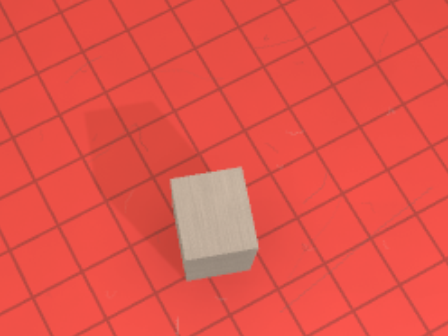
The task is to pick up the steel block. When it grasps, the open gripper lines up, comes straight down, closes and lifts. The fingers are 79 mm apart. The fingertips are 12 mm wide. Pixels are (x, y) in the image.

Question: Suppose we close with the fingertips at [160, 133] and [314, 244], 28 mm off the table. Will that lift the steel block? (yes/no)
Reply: no
